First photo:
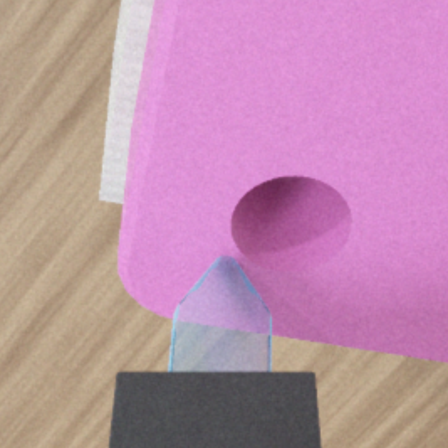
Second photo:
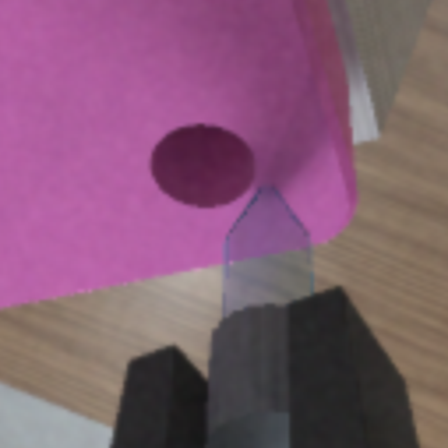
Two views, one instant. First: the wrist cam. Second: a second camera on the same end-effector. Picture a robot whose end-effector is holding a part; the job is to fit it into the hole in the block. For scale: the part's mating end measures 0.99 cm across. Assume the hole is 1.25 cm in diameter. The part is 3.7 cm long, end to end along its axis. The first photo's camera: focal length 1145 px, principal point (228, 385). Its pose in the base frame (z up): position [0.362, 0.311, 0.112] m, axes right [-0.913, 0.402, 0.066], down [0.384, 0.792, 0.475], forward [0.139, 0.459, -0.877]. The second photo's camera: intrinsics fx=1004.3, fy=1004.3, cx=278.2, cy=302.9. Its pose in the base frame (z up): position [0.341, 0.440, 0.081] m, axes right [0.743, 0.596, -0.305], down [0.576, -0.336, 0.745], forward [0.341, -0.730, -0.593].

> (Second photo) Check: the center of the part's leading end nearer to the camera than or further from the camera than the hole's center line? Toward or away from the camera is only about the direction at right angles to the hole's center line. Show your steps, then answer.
The second photo: leading end at (267, 192), hole at (203, 167)
The first photo: leading end at (225, 264), hole at (291, 225)
Let g be the gap along the axis, d the offset away from the second photo's camera, and s the offset to the right in the second photo
s ≈ 7.8 mm
In the second photo it looks 2.3 mm out along the axis: 0.63 g + 0.78 d - 0.04 s = 2.3
In the first photo it looks 3.5 mm out along the axis: 0.62 g - 0.46 d + 0.63 s = 3.5
Solving: g = 0.1 mm, d = 3.2 mm
=> Further
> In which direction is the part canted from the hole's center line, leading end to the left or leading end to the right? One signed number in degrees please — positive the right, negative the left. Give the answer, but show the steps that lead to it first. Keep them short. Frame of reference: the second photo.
Leading end at (267, 192)
30 mm back along its center line: (269, 394)
If it were straight, that would be at (265, 388)
The difference has a component of 4.8 px to the right
At about 10.02 px/mm, that's 4.8 / 10.02 = 0.5 mm
Its rear end leans asin(0.5 / 30) = 1° that way, so its leading end points to the left
=> -1
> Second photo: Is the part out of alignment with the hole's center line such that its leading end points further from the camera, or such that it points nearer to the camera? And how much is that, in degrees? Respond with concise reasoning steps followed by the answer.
If it were straight, the part would be seen about 40° from end-on
It's seen about 42° from end-on
Its rear end leans 42 - 40 = 2° further from the camera, so its leading end points nearer to the camera
=> Nearer, 2°
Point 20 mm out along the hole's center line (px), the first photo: (299, 365)
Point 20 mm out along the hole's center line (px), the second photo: (193, 289)
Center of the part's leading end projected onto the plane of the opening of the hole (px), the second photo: (267, 191)
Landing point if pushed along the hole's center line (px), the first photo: (225, 263)
